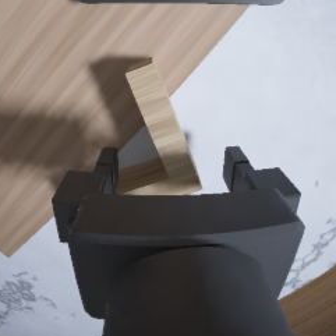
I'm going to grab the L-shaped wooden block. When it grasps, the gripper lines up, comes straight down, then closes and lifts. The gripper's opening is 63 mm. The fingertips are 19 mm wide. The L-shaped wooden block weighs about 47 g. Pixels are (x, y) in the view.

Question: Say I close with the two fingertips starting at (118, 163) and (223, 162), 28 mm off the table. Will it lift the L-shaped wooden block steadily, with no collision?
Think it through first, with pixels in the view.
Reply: Way in: clear.
The fingers overlap it by 6 mm from their tips.
Width at the pads: 25 mm
Once gripped, the pads press on it about 15° from head-on.
Weight: about 47 g
Center of mass: (147, 155), 19 mm horizontally from the middle of where it's gripped
The pads can hold that.
Answer: Yes.
